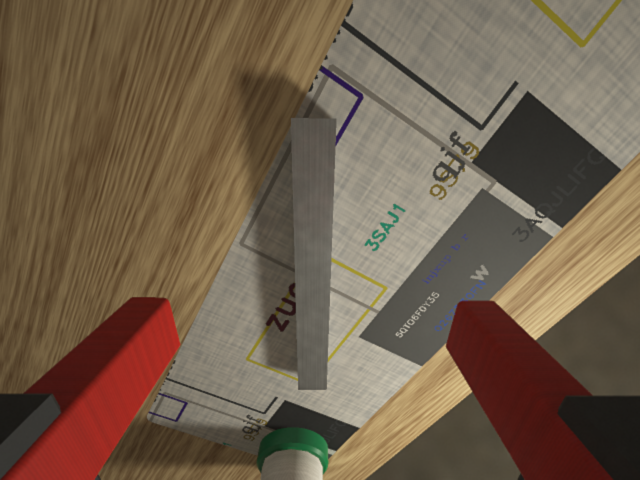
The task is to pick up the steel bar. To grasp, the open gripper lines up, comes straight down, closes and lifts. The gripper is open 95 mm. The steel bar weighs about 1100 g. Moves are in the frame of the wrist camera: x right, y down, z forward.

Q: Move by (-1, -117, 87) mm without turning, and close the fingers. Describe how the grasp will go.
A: It swings in the fingers, since they grip too far from its center of mass.

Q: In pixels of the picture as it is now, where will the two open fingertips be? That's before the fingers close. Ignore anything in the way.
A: (247, 110) and (385, 113)

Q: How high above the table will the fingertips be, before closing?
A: 6 mm

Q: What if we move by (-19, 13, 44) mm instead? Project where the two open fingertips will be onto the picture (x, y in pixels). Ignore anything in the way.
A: (186, 320) and (371, 322)

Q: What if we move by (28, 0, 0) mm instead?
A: (258, 322) and (531, 325)

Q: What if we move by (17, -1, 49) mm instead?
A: (258, 291) and (434, 293)

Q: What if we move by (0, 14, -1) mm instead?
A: (174, 364) and (451, 366)
